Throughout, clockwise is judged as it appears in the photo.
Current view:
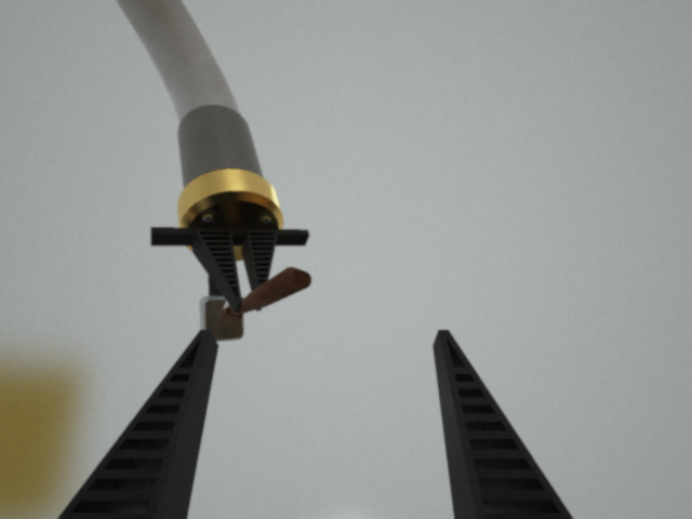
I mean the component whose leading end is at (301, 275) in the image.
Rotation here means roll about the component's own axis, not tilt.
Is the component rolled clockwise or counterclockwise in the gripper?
clockwise

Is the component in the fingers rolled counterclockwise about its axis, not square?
no
